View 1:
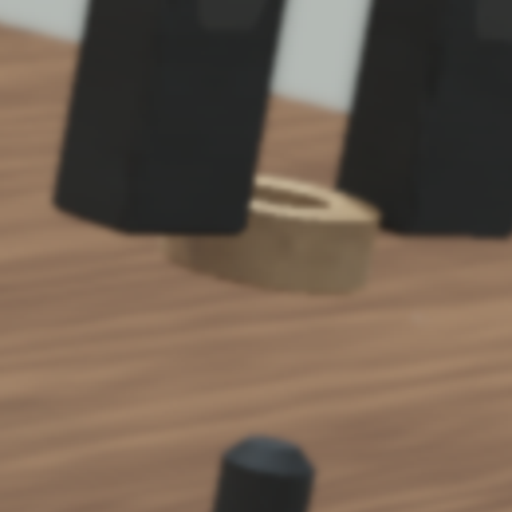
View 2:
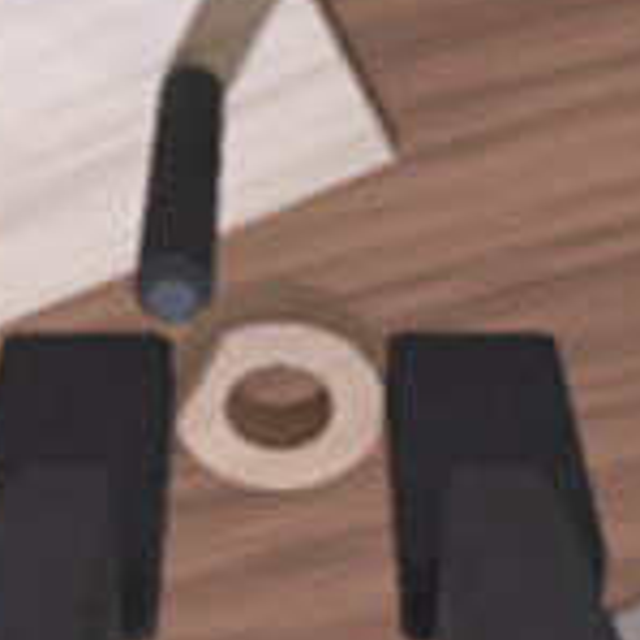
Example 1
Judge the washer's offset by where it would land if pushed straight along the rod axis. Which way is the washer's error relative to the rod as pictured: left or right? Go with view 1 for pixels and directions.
Left

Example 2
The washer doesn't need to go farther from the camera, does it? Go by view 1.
Yes, it does.

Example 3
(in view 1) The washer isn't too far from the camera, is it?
No, it isn't.

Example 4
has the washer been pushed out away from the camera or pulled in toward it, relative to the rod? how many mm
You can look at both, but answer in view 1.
pulled in toward the camera, 8.4 mm
